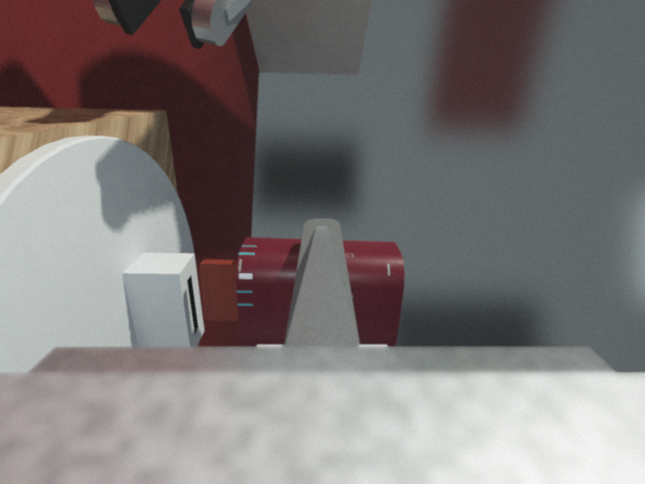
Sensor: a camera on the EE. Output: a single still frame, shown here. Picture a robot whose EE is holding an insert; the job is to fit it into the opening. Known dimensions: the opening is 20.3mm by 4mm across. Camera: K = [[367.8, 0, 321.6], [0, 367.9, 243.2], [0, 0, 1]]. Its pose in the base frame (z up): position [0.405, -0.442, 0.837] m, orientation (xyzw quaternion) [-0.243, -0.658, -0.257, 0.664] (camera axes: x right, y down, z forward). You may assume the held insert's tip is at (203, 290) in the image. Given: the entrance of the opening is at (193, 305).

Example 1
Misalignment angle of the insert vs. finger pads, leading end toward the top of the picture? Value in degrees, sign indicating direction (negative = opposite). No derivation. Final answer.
2

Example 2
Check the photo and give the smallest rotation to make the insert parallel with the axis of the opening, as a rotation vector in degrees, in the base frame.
[1, 0, 0]

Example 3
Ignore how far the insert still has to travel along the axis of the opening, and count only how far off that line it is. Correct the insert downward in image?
Yes

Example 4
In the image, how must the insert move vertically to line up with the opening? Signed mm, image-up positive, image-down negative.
-4.7 mm

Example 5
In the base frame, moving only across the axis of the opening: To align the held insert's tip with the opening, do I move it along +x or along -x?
-x

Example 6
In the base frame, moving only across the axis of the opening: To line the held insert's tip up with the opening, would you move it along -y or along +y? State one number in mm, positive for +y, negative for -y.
8.7

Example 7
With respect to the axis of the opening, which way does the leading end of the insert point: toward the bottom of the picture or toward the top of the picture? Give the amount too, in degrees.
Up, 1°

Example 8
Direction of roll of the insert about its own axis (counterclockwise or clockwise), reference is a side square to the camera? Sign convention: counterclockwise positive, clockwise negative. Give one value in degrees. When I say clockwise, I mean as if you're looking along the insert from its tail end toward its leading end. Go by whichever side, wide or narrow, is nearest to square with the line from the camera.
29

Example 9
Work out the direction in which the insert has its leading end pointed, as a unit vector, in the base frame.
[0.00, -0.02, -1.00]

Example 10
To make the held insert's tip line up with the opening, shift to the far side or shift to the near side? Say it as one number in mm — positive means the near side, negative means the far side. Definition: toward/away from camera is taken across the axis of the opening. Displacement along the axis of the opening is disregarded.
-7.4

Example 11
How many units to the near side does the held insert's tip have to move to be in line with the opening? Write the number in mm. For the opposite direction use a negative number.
-7.4
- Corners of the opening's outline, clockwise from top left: (191, 274), (198, 327), (194, 335), (187, 280)
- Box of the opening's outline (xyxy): [187, 274, 198, 335]
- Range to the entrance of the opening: 12.7 cm
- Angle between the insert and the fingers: 91°
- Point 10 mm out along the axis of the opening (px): (224, 305)

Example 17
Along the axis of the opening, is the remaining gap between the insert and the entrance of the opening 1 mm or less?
No
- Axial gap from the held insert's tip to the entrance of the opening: 5.3 mm
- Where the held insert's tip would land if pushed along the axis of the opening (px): (186, 290)
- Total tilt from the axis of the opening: 1°
